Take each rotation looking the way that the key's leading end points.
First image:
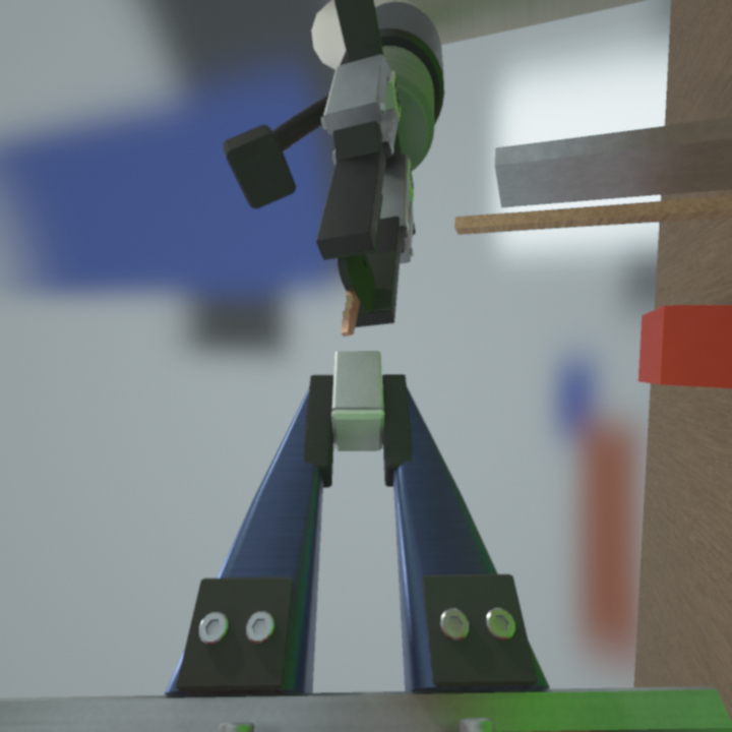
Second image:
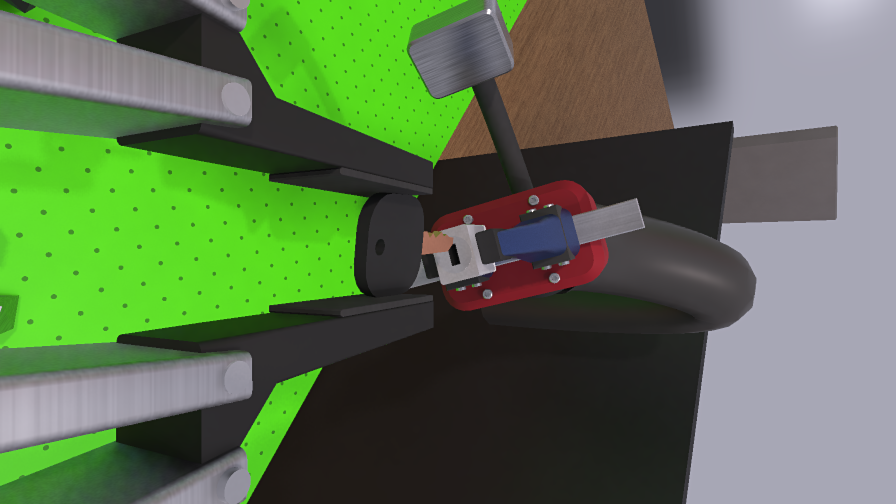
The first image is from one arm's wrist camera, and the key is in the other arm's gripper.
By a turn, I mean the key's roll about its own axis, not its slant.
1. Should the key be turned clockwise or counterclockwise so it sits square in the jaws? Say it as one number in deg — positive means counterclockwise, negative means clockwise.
+8.2
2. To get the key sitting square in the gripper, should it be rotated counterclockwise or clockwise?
Counterclockwise
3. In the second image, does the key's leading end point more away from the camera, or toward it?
Away
